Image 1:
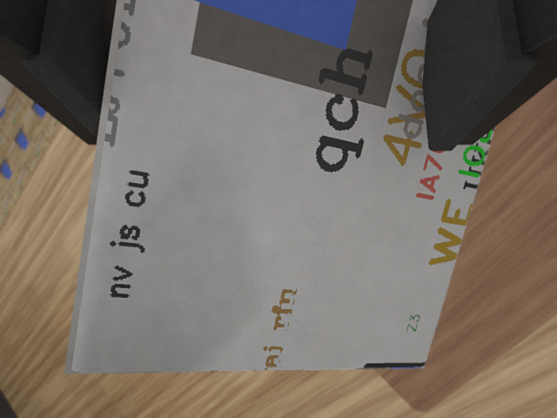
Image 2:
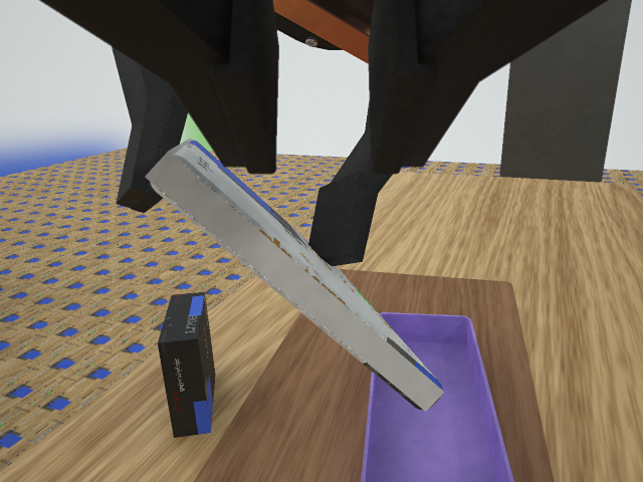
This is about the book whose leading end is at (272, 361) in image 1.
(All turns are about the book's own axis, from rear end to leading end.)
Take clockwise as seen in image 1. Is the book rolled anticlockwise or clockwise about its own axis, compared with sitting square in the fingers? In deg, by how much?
Anticlockwise, 21 deg

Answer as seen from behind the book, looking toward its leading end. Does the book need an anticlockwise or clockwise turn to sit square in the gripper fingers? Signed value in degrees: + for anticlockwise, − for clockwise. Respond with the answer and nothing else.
-21

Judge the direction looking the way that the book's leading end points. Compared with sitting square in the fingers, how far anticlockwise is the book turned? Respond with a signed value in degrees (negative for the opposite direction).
21

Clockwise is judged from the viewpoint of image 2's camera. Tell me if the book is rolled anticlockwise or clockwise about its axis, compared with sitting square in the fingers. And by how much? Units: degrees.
Clockwise, 21 deg

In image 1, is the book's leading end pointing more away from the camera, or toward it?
Away
